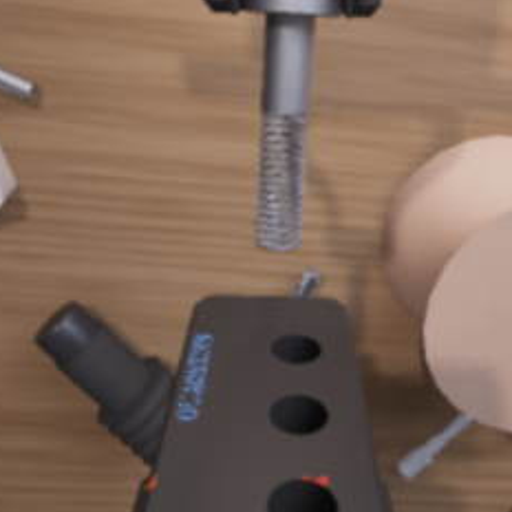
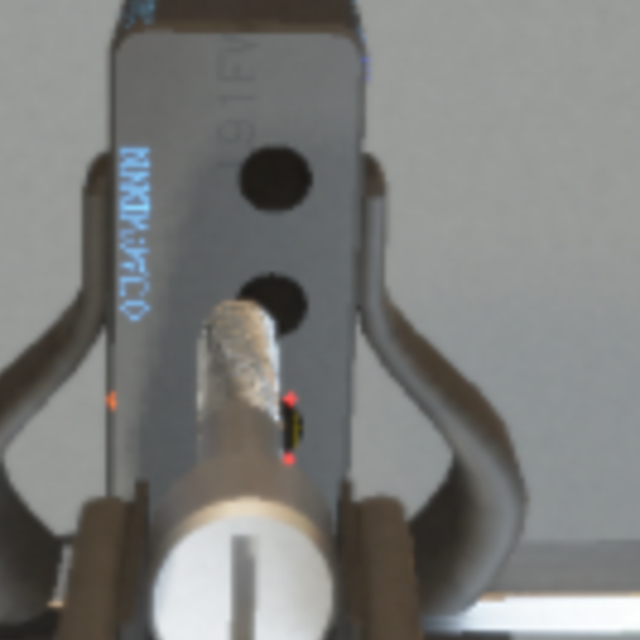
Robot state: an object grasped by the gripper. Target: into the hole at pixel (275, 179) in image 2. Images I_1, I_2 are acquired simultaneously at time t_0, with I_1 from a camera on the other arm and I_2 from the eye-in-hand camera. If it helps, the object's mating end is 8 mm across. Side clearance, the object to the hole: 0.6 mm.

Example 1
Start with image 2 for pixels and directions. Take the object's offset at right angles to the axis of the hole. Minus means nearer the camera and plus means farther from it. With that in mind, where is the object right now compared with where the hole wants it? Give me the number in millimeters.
+6.2 mm

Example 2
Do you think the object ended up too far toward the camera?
No

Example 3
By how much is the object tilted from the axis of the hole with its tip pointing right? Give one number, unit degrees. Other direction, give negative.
-1.5

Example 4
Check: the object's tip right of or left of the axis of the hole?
Left

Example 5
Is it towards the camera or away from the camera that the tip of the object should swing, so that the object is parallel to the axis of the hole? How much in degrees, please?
6.3 degrees towards
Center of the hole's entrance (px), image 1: [296, 348]
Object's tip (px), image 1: [277, 243]
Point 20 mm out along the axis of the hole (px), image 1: [301, 247]
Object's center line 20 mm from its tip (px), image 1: [284, 120]
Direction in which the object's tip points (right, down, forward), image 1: [-0.06, 0.98, 0.16]
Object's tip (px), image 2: [237, 333]
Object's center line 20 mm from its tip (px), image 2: [239, 433]
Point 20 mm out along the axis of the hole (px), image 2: [277, 263]
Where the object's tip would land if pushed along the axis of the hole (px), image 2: [240, 225]
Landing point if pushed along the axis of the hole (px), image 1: [272, 369]
